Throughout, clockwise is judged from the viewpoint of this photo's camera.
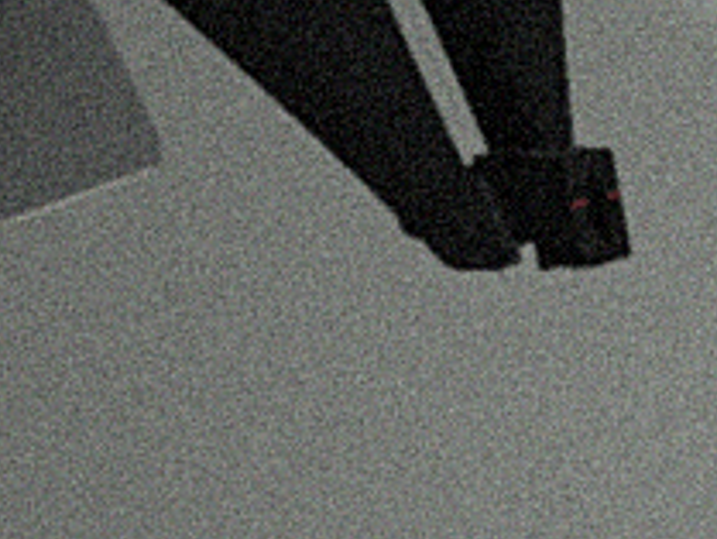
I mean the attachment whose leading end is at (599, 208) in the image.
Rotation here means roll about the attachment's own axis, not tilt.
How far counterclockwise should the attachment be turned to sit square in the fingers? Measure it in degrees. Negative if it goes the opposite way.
11
